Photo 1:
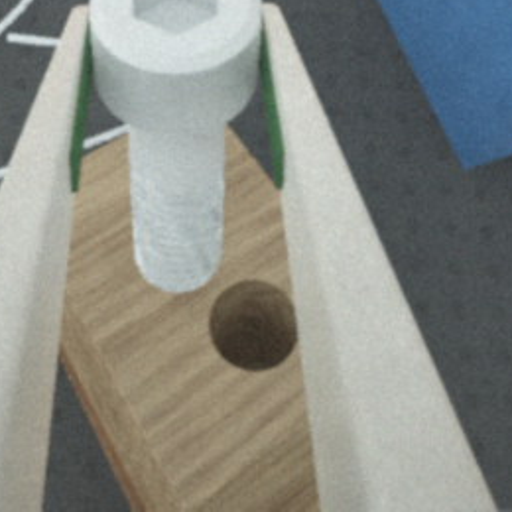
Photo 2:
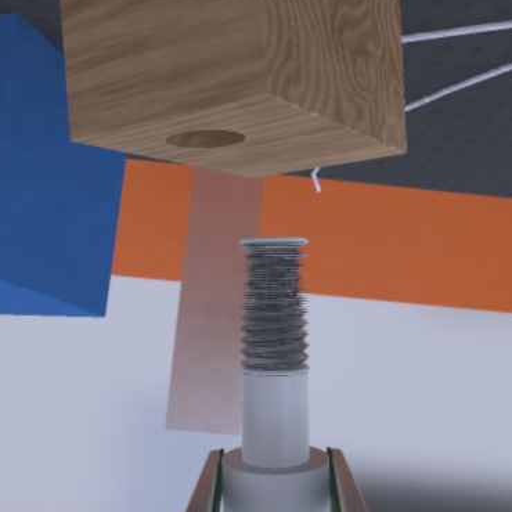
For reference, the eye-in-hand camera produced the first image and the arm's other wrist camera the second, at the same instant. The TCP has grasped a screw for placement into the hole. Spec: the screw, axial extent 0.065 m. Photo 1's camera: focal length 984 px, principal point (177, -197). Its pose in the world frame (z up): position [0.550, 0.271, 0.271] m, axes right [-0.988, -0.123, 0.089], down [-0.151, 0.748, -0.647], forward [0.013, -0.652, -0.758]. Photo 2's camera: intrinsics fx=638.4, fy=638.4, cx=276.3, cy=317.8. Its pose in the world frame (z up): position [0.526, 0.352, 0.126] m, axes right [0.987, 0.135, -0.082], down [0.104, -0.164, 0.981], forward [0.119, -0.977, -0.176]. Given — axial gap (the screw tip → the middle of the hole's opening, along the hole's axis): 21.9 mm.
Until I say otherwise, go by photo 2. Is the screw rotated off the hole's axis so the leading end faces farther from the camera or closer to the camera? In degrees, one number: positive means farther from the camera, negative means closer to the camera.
-2
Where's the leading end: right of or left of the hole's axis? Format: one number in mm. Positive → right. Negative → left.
13
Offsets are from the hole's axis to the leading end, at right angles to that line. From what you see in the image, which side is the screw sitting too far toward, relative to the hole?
The right
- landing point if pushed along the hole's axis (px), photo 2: (267, 138)
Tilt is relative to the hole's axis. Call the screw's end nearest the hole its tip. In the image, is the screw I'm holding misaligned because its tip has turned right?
Yes
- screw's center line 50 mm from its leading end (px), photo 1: (176, 67)
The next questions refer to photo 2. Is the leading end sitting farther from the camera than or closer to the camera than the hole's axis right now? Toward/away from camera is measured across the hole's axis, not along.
farther
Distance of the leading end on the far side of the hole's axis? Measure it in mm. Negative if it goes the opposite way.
2
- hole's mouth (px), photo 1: (253, 323)
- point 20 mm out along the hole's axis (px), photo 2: (211, 232)
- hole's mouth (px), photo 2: (206, 139)
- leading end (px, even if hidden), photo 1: (177, 251)
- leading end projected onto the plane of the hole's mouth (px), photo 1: (184, 312)
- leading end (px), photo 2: (273, 238)
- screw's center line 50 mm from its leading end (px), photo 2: (275, 457)
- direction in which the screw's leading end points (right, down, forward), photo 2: [-0.01, -1.00, -0.08]
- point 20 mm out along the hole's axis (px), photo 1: (253, 269)
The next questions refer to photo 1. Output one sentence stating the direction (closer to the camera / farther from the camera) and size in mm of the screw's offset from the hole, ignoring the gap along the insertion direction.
The screw is 3 mm farther from the camera.
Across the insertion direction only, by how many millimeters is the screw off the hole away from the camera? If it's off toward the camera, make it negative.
+3 mm
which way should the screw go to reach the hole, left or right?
right
